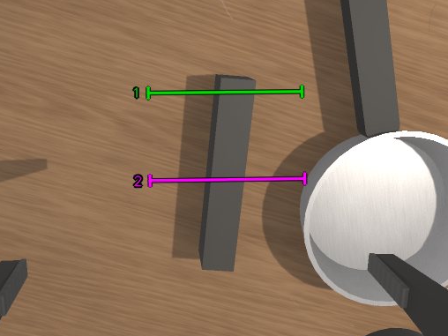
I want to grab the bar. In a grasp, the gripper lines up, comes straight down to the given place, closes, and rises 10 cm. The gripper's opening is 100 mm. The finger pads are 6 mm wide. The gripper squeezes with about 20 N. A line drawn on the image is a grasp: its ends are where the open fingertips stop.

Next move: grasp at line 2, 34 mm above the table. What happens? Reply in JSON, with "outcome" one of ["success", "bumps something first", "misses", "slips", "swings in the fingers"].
{"outcome": "misses"}
